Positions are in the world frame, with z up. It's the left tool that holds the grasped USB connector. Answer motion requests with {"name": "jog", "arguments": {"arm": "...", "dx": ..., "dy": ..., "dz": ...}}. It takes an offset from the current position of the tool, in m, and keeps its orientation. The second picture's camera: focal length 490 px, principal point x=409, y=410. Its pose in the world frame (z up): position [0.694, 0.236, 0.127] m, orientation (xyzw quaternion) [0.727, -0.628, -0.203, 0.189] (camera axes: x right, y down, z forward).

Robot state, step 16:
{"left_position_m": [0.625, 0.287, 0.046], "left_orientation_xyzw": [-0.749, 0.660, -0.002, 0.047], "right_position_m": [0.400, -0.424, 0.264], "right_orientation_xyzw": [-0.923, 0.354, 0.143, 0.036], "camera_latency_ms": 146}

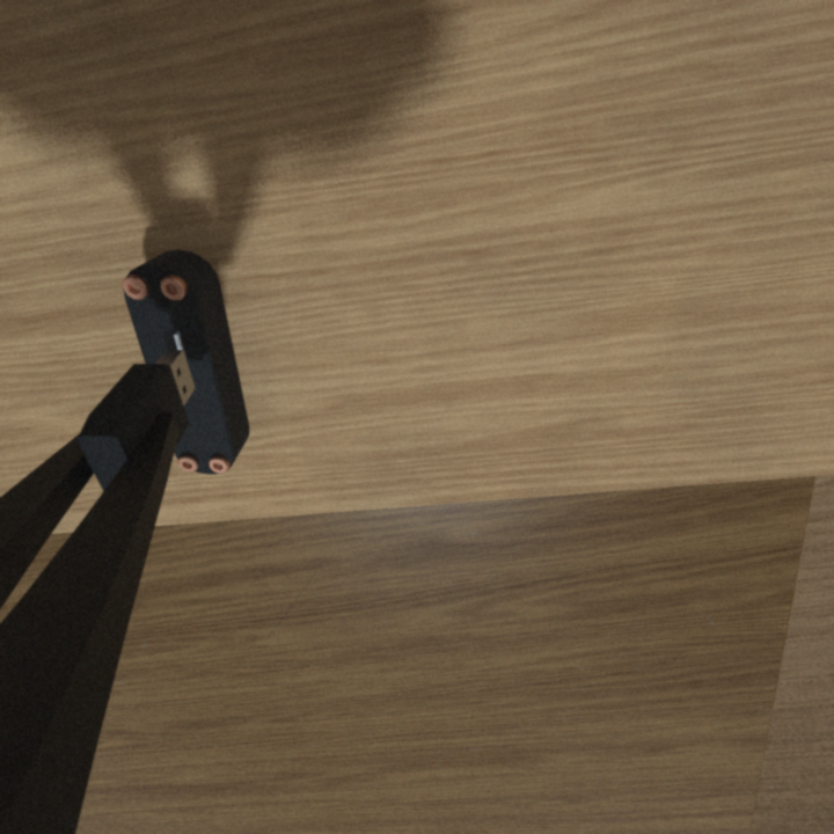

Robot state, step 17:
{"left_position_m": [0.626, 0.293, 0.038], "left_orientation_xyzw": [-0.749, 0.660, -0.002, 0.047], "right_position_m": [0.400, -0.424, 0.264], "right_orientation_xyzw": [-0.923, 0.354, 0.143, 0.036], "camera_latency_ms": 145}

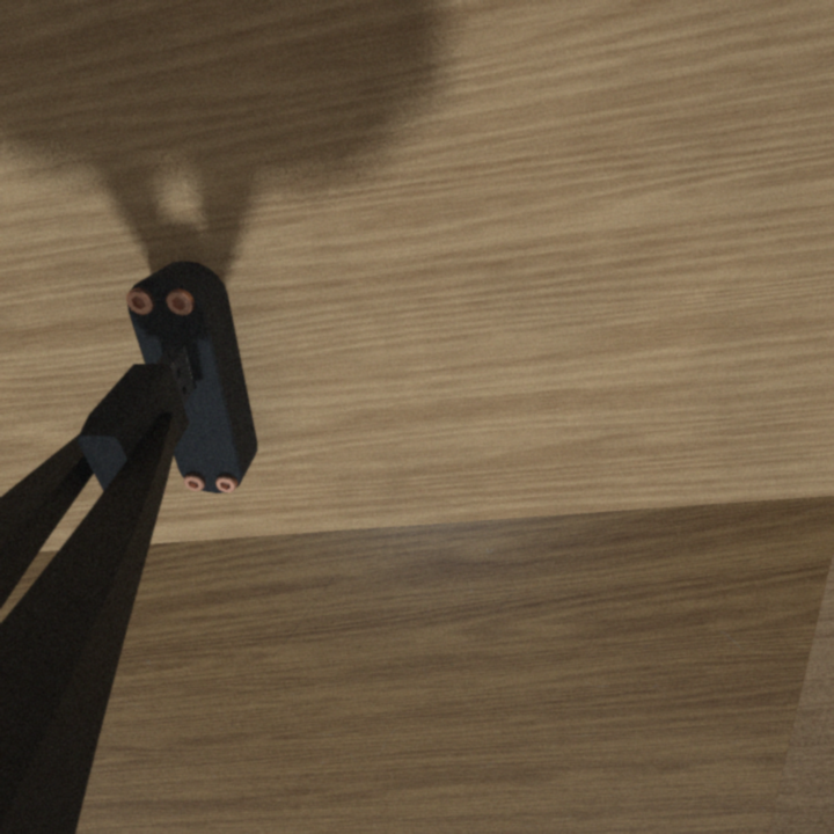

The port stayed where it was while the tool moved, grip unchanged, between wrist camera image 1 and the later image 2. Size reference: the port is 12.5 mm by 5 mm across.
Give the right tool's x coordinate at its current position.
0.400 m
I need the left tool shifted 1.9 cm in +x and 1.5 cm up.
{"name": "jog", "arguments": {"arm": "left", "dx": 0.019, "dy": 0.000, "dz": 0.015}}
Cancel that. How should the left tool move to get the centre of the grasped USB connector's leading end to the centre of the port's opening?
{"name": "jog", "arguments": {"arm": "left", "dx": 0.000, "dy": 0.000, "dz": -0.001}}
